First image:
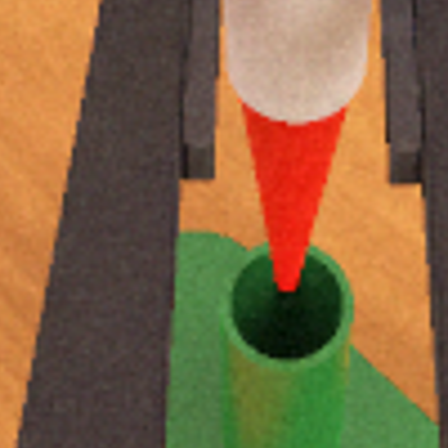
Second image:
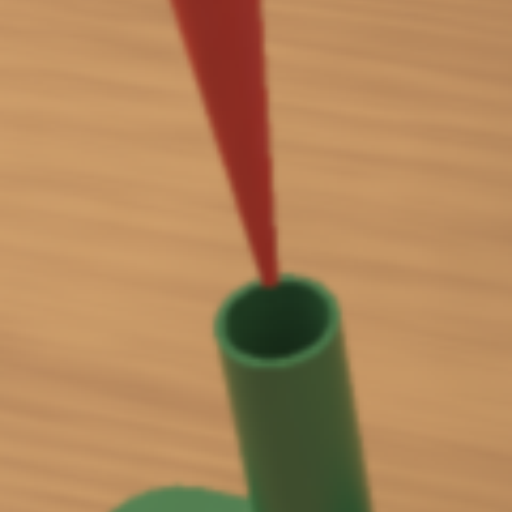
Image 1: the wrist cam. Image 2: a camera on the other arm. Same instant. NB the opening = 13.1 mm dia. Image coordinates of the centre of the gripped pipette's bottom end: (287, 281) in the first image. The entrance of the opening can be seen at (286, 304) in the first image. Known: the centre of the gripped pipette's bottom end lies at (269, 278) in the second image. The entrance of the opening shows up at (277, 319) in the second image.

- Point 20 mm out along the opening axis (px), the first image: (289, 234)
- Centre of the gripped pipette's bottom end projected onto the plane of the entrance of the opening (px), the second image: (277, 318)
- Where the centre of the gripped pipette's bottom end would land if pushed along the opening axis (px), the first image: (286, 305)

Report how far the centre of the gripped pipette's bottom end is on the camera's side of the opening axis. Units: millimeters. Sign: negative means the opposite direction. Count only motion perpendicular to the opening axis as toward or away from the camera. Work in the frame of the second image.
0
